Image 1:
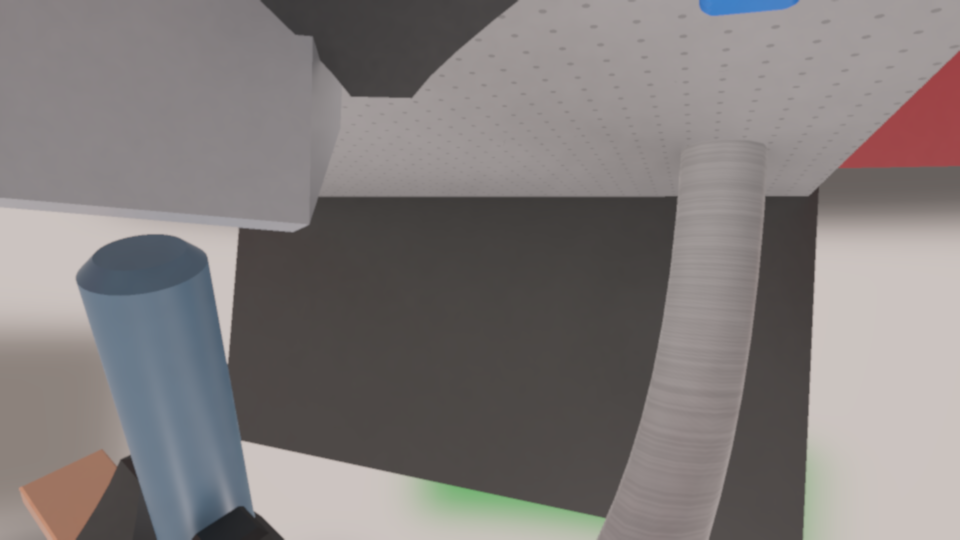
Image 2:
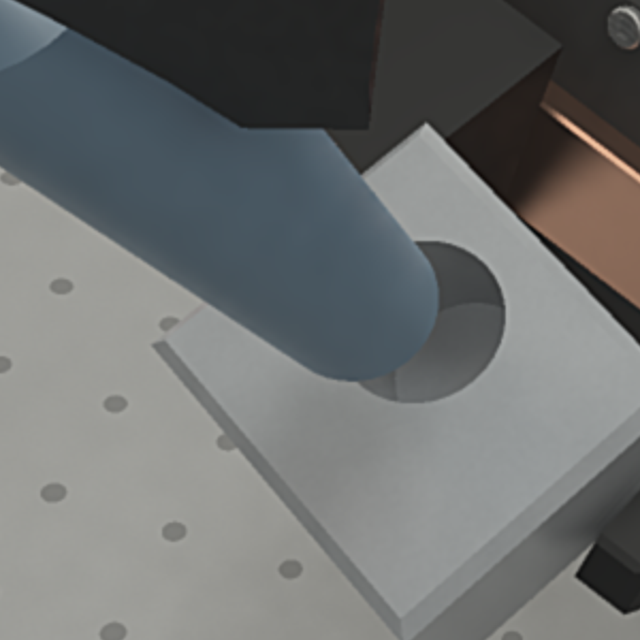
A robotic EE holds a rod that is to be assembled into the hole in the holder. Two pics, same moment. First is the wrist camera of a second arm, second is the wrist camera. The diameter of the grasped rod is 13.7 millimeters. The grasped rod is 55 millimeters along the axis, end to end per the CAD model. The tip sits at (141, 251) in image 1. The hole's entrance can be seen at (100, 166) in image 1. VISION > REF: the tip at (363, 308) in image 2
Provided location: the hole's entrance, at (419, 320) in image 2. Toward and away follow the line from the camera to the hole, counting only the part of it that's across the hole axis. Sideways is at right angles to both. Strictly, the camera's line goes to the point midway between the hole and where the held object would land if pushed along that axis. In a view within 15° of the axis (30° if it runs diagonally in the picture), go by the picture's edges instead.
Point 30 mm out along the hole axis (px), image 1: (136, 390)
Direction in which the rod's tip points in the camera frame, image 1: [0.07, -0.88, -0.47]
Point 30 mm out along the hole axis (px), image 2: (279, 172)
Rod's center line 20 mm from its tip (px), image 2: (269, 223)
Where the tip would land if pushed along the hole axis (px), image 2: (407, 350)
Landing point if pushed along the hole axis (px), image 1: (128, 159)
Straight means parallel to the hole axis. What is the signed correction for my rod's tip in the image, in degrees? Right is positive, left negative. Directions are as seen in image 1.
5°
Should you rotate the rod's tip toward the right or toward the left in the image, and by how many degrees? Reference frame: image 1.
Toward the right, 5°
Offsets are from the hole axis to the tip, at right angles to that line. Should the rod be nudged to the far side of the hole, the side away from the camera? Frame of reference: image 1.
No
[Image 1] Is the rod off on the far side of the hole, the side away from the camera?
Yes
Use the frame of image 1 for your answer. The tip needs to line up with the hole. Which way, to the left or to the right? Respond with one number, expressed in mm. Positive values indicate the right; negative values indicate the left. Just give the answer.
-2.6
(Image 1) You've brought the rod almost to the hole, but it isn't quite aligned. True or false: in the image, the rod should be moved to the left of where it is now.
True
